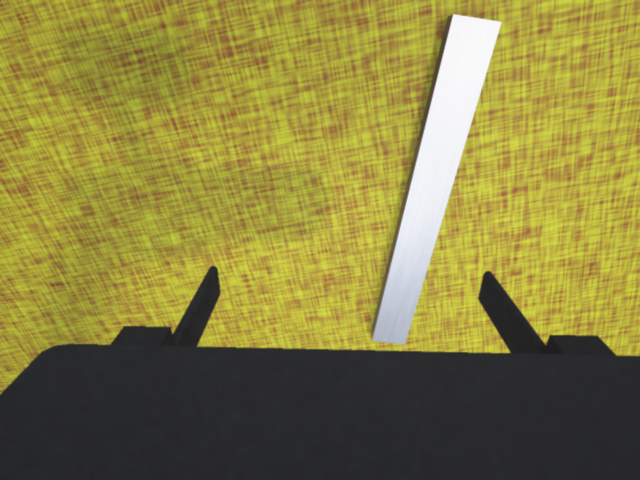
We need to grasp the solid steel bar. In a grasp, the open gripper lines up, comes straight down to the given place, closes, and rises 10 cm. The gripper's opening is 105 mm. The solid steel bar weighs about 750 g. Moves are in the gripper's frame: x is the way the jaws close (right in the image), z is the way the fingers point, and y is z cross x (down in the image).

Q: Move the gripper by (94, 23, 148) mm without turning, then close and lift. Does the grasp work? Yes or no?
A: Yes

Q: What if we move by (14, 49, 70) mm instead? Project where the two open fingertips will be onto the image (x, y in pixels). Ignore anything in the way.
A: (278, 288) and (447, 291)

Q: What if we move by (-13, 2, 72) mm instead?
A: (229, 216) and (412, 219)
